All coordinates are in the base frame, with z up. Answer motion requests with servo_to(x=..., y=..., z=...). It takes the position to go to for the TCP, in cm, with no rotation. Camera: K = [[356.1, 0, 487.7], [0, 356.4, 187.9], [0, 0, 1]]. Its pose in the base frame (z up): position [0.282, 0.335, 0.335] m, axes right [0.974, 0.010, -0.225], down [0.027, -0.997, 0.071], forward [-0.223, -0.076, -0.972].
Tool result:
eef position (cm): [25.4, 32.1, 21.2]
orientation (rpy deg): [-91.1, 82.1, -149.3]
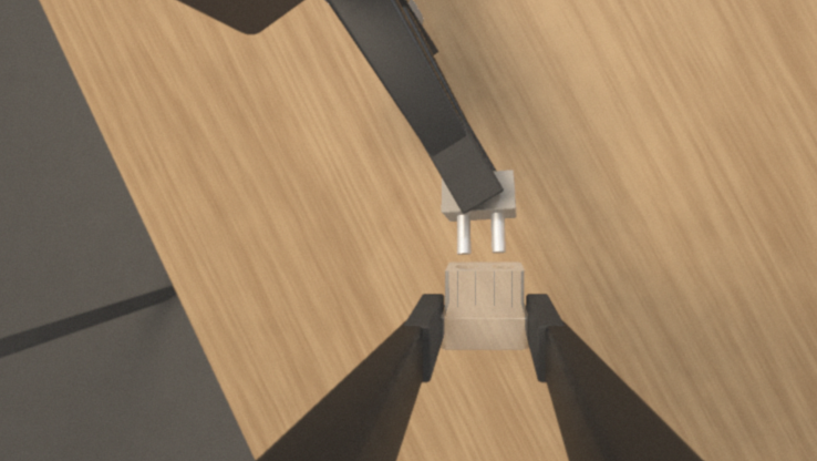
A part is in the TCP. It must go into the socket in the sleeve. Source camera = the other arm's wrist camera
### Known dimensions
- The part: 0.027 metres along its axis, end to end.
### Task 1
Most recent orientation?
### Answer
[-91.1, 82.1, -149.3]
